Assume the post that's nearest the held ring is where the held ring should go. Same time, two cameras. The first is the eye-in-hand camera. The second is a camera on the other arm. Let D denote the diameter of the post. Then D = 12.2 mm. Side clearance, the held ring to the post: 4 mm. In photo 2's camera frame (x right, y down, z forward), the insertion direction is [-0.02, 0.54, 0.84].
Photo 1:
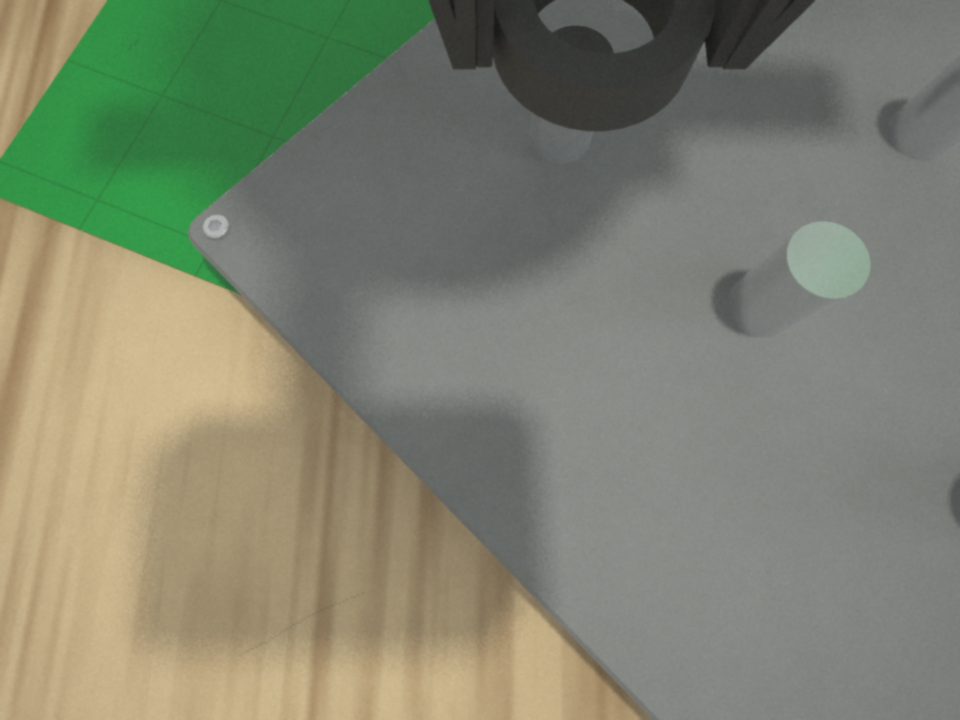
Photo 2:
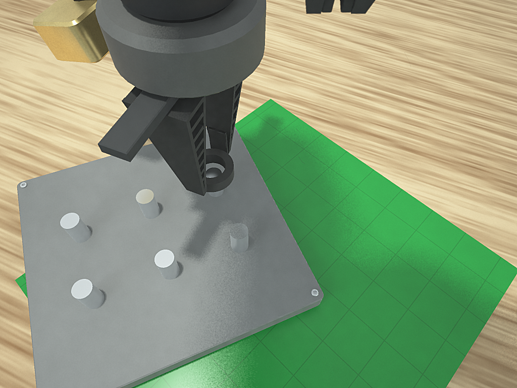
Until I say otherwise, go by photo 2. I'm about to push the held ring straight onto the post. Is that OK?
Yes. It's lined up and straight, so push it straight on.
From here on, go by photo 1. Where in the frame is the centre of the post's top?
[576, 56]
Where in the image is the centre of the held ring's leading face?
[590, 45]
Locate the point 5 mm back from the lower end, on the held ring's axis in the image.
[597, 19]
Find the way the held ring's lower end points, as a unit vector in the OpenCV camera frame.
[0.00, 0.23, 0.97]
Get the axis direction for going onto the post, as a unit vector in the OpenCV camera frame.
[0.00, 0.23, 0.97]
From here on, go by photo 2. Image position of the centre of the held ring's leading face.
[212, 174]
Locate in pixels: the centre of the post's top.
[213, 174]
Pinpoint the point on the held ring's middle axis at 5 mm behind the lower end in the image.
[211, 169]
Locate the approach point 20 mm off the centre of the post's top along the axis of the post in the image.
[210, 156]
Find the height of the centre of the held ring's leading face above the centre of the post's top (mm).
2.3 mm
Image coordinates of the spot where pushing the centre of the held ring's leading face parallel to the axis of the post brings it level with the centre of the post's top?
[212, 176]
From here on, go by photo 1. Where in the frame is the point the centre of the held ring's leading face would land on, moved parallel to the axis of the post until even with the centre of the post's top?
[588, 56]
